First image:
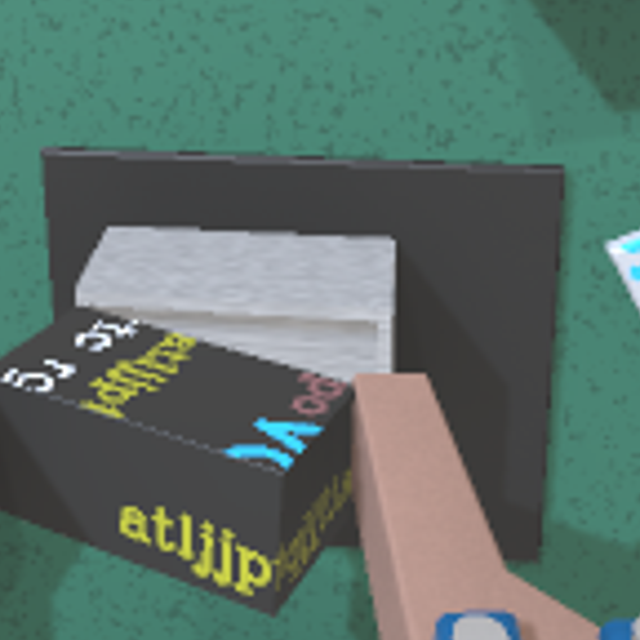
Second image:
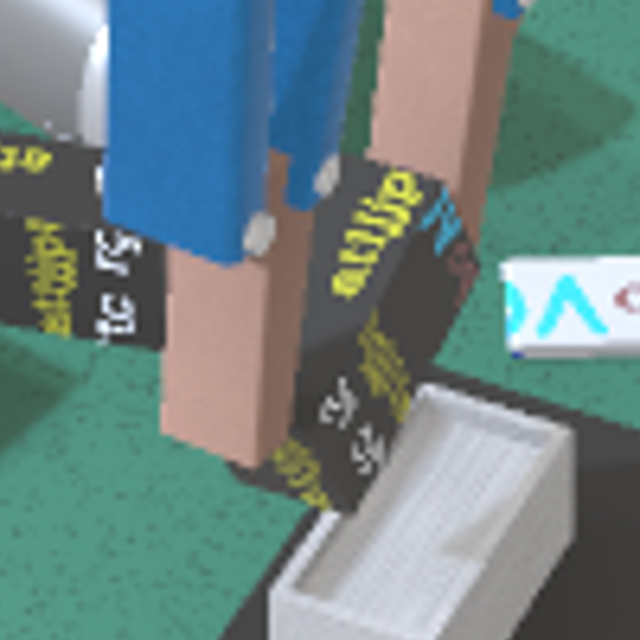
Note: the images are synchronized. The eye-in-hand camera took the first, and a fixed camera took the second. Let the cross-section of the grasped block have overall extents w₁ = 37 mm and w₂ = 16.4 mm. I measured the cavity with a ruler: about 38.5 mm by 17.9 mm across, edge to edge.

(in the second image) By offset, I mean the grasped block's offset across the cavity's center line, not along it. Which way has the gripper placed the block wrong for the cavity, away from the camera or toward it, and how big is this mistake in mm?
Away from the camera, 4 mm.
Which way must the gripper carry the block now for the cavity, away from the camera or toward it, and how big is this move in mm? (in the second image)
Toward the camera, 4 mm.
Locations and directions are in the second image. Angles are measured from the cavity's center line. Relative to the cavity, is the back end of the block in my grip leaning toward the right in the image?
No
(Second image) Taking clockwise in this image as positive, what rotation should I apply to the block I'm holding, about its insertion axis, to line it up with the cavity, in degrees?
-2°
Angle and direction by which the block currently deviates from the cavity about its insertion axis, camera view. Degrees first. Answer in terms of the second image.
2° clockwise
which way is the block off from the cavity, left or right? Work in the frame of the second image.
left
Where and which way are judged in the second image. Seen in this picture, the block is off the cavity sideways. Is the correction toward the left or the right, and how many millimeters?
Toward the right, 7 mm
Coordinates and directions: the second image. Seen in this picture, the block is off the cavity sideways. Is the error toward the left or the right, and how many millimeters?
Toward the left, 7 mm
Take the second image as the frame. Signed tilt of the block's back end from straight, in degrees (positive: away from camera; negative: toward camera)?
-15°
